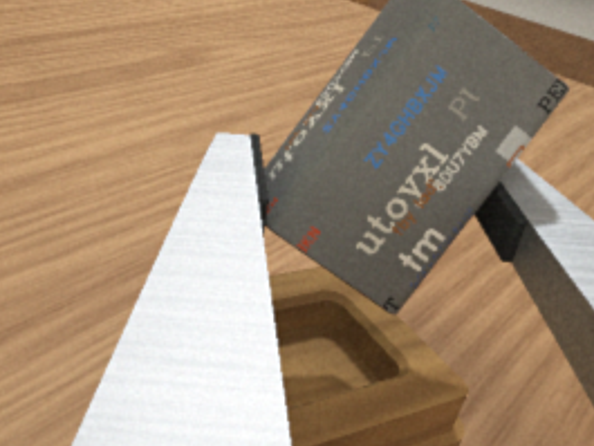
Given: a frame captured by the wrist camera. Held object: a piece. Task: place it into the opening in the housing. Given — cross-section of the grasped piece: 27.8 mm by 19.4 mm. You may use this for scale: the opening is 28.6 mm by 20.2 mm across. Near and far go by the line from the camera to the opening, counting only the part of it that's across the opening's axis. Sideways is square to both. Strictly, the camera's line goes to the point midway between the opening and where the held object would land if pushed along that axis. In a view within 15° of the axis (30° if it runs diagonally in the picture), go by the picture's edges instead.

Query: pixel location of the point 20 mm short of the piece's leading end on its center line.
(386, 159)

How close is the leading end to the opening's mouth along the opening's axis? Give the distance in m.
0.0165 m

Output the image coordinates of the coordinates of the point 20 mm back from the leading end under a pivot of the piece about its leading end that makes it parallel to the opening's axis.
(346, 150)

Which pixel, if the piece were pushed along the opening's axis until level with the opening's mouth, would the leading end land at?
(293, 327)

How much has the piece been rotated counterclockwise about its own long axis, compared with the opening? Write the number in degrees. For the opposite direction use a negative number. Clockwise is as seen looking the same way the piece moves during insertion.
-27.9

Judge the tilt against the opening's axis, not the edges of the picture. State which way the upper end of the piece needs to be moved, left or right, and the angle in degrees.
Left, 19.1 degrees

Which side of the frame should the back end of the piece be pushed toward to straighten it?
Left

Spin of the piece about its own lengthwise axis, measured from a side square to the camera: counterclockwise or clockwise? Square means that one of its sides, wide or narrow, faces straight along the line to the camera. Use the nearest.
counterclockwise

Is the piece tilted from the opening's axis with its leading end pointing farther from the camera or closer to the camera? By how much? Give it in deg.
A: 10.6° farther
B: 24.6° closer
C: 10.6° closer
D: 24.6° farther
B

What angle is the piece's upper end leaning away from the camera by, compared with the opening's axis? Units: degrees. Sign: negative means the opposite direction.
24.6

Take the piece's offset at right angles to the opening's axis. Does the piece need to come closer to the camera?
Yes.
